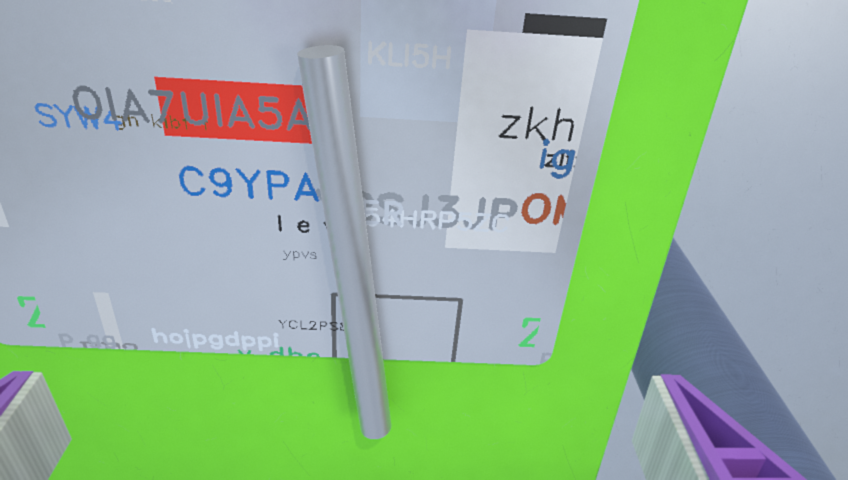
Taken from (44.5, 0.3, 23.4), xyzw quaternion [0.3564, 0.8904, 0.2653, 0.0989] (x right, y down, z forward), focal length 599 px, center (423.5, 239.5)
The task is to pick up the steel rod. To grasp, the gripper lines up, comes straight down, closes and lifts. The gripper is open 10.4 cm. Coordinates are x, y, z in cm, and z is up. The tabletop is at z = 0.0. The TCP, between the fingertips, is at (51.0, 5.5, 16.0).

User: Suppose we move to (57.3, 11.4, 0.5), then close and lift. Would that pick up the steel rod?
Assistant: Yes.

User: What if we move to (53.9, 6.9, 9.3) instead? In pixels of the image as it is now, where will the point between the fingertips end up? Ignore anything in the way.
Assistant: (340, 302)

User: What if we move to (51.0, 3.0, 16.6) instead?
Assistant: (230, 358)

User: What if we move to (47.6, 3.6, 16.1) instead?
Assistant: (414, 233)

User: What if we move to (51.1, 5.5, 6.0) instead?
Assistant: (378, 165)

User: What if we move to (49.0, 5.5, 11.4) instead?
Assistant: (430, 211)

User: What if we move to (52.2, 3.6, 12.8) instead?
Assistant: (262, 275)
